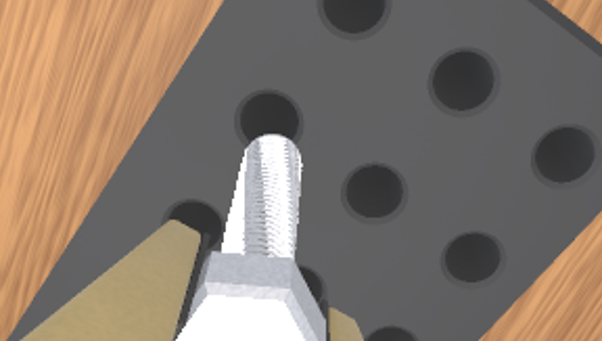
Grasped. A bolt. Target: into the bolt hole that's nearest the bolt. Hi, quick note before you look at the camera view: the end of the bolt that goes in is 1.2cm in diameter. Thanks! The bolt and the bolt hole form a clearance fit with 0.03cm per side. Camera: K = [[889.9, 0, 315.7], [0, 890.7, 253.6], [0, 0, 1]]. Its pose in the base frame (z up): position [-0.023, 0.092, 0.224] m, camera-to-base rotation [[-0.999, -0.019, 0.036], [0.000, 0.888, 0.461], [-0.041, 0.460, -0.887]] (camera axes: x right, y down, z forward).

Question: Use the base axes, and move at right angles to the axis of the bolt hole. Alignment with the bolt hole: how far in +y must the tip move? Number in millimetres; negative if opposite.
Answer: -4
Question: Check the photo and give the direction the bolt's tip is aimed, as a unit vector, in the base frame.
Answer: [0.03, 0.04, -1.00]
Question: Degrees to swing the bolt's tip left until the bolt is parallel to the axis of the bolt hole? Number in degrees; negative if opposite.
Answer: -1
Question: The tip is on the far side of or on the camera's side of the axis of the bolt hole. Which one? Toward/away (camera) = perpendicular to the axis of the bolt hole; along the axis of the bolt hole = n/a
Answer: Far side
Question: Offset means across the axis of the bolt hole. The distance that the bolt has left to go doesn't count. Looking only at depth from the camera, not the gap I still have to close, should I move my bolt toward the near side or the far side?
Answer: Toward the near side.
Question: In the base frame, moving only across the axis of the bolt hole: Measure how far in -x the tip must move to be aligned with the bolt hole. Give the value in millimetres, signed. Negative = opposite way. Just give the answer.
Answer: -2
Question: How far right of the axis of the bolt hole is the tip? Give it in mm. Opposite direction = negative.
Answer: 3
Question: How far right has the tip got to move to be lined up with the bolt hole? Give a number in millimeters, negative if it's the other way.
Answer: -3
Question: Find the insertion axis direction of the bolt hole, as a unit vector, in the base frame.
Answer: [0.00, 0.00, -1.00]
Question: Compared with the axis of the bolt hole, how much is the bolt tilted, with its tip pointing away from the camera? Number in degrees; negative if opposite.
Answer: 3
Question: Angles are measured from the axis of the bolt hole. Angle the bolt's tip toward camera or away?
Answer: toward
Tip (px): (272, 160)
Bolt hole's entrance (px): (268, 123)
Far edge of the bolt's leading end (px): (266, 185)
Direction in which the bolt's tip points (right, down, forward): [0.01, -0.43, 0.90]
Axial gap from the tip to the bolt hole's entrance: 10 mm
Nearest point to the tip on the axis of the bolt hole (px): (264, 140)
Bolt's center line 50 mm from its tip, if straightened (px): (245, 279)
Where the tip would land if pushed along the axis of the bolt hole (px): (276, 142)
